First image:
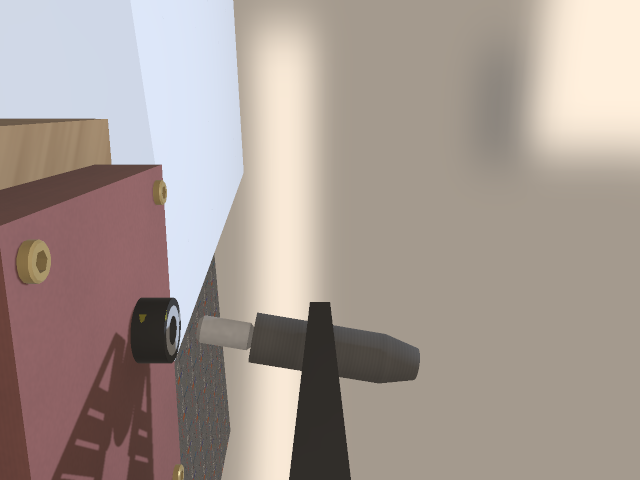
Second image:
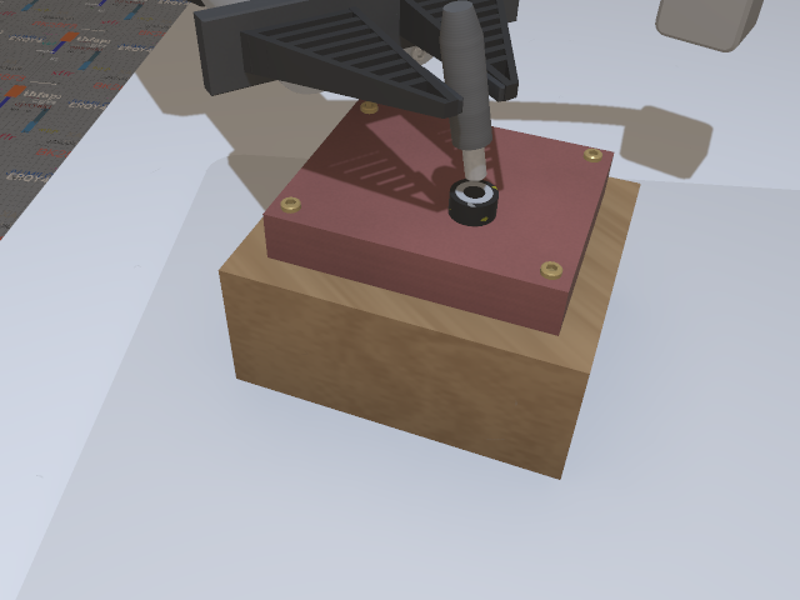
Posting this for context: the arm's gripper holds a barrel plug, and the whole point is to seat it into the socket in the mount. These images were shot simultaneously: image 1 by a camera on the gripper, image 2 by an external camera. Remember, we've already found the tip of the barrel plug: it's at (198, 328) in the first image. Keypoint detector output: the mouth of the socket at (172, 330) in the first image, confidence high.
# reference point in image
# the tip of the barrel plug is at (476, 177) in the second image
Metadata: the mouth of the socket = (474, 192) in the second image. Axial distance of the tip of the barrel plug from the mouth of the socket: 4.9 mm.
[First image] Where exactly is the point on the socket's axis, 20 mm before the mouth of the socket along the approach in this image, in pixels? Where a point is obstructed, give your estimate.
(273, 330)

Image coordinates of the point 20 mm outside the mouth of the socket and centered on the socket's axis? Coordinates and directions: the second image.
(481, 124)

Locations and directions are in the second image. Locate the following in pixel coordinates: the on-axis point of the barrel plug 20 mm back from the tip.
(468, 106)

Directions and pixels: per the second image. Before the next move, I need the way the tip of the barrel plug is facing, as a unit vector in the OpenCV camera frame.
[0.15, 0.75, 0.64]

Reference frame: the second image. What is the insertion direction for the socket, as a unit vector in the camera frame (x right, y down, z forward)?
[-0.03, 0.73, 0.68]

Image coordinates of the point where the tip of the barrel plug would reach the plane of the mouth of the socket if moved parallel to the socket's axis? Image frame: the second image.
(474, 193)

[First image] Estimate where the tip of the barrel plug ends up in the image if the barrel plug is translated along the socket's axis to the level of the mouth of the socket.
(173, 328)

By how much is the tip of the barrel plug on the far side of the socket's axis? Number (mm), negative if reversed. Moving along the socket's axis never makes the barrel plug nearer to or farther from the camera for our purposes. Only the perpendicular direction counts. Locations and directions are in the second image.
-0.6

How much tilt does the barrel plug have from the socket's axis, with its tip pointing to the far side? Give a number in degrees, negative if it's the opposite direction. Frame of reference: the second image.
-1.1

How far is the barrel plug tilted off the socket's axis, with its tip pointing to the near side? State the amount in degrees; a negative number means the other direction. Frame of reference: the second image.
1.1

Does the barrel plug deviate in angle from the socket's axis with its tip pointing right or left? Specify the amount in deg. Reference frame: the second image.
10.5 degrees right

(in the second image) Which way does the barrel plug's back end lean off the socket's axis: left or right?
Left

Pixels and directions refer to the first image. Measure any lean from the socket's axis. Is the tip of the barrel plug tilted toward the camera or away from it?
toward

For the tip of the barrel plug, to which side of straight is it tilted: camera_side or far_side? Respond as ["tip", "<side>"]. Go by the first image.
["tip", "camera_side"]
